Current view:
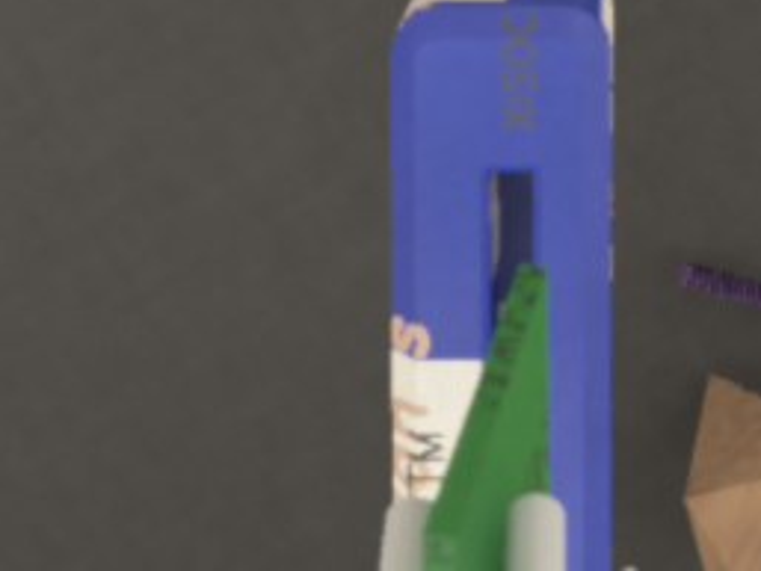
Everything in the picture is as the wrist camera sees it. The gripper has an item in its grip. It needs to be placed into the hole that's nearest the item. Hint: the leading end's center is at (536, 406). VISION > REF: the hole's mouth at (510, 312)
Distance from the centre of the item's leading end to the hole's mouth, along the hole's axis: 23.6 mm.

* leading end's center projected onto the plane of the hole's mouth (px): (549, 282)
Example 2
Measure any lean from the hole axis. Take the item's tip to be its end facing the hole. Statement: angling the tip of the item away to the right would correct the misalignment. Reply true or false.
false
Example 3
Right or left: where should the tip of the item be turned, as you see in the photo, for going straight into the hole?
left
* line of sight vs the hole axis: 24°
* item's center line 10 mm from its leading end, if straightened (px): (529, 472)
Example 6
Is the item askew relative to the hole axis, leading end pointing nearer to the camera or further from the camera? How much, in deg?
8° nearer
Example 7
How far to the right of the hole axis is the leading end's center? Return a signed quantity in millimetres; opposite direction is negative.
+3.1
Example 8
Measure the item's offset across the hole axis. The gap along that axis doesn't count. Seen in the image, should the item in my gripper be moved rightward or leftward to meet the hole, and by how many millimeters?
Leftward, 3.1 mm
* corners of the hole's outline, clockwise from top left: (489, 174), (531, 174), (532, 450), (489, 449)
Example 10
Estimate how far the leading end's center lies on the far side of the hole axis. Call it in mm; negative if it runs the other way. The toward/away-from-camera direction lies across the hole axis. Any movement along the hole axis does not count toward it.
-3.3
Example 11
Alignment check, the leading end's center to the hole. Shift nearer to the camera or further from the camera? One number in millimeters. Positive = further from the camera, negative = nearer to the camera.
+3.3
